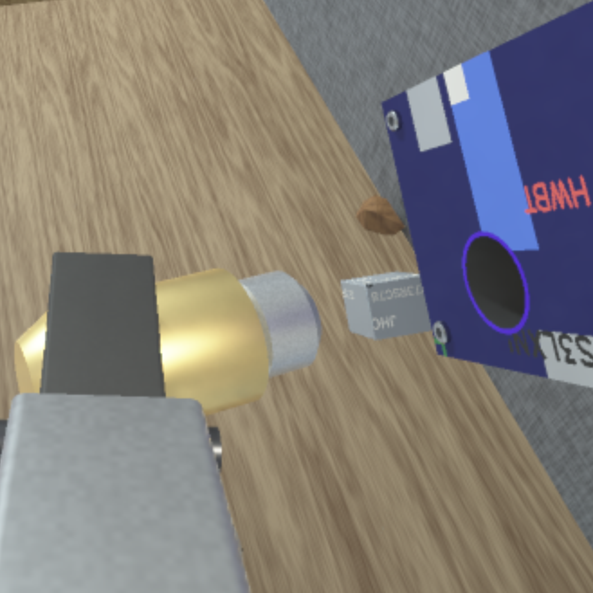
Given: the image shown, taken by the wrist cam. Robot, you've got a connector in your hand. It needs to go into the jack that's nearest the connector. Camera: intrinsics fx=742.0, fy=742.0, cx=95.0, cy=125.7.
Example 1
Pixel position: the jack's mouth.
(493, 282)

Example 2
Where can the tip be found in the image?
(301, 315)

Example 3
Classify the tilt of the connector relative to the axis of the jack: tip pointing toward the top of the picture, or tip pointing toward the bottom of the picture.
up

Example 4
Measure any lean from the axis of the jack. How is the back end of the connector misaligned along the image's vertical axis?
Tilted down

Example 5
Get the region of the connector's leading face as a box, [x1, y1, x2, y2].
[282, 282, 321, 348]

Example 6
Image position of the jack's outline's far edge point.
(468, 286)

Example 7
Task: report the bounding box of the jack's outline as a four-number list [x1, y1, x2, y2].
[465, 236, 525, 329]

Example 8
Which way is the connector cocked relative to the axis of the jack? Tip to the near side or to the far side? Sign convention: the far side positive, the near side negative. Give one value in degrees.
11

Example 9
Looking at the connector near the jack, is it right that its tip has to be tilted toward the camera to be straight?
Yes

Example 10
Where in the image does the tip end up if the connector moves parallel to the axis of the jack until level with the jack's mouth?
(509, 280)

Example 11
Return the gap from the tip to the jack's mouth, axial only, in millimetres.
41 mm

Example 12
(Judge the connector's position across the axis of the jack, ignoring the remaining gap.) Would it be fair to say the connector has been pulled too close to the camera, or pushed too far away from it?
pulled

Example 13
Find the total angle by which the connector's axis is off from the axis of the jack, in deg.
12 degrees
